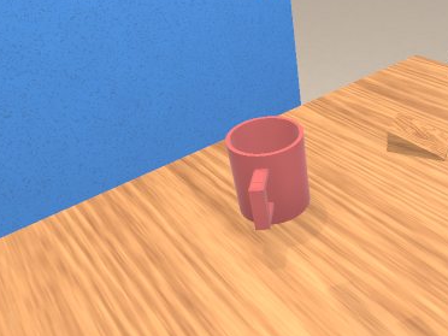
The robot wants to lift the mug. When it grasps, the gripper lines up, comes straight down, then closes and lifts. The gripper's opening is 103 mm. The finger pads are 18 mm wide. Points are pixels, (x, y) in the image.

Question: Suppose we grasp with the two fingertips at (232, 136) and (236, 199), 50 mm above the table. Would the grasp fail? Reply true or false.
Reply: true
